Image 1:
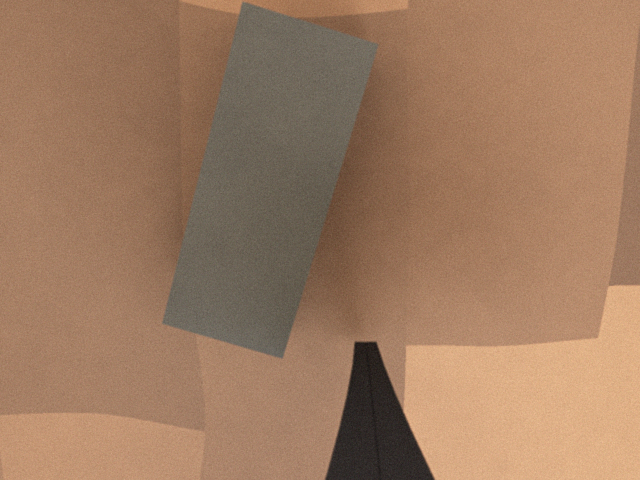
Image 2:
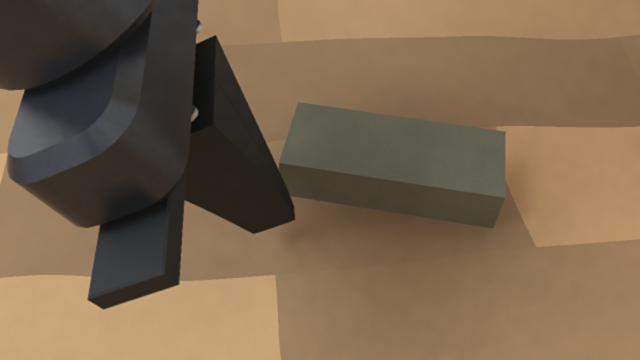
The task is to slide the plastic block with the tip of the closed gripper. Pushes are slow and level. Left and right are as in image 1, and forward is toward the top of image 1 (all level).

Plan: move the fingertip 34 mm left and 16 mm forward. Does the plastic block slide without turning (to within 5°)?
No.
